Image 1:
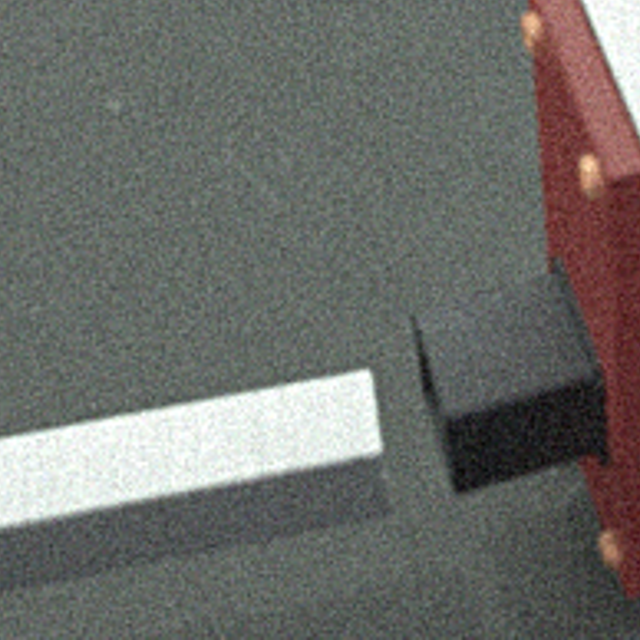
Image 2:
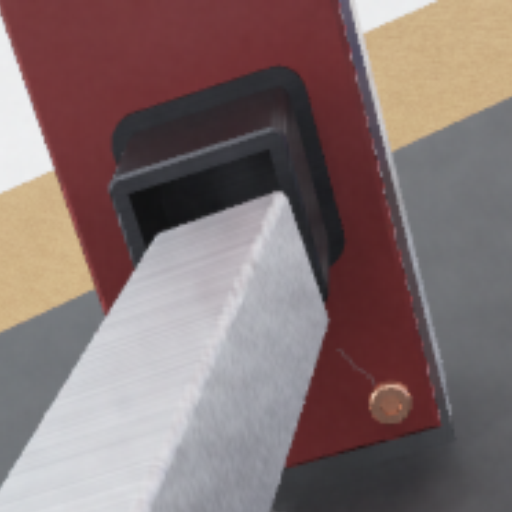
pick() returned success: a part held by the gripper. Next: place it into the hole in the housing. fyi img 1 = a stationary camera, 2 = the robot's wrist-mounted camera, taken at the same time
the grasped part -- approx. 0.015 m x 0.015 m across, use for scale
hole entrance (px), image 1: (432, 404)
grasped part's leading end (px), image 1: (380, 443)
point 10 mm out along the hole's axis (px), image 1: (362, 424)
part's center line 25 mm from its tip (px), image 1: (197, 478)
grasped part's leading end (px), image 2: (241, 282)
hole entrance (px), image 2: (219, 244)
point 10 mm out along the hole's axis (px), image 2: (214, 271)
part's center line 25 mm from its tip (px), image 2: (201, 371)
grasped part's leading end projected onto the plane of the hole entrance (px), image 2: (244, 259)
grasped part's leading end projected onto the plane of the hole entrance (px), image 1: (438, 426)
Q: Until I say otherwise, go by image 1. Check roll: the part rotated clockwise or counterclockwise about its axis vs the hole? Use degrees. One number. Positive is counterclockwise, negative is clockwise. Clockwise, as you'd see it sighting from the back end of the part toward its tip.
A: 4
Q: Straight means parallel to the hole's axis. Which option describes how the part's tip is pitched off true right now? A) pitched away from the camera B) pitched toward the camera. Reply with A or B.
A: B
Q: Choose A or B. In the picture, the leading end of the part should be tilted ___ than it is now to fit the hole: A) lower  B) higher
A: B
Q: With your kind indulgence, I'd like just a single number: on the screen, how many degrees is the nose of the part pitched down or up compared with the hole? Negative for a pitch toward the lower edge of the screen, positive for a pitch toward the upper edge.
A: -5°
